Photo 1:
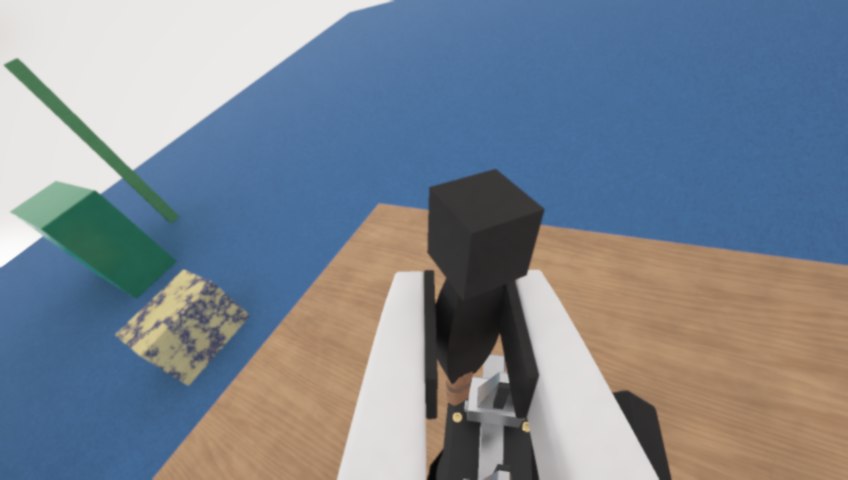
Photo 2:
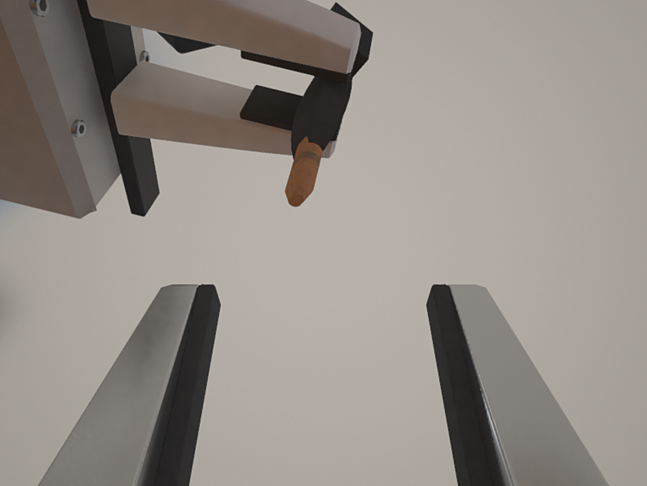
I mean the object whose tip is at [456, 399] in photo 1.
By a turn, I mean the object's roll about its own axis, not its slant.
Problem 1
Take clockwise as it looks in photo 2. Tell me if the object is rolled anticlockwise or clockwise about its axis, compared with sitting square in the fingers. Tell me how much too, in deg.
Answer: 27° clockwise
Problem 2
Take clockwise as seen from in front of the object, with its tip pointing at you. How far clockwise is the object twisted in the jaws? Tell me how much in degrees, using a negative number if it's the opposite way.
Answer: 27
